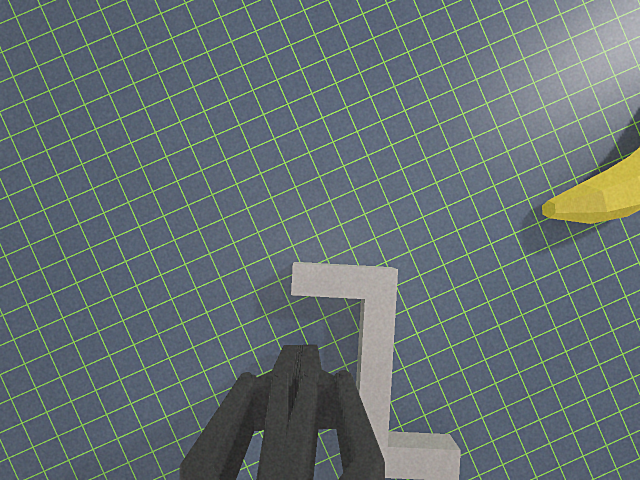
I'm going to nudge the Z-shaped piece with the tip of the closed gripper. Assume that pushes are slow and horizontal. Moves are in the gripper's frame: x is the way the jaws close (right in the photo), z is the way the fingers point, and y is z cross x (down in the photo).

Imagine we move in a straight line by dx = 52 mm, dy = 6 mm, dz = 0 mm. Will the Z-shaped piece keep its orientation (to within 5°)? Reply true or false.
true
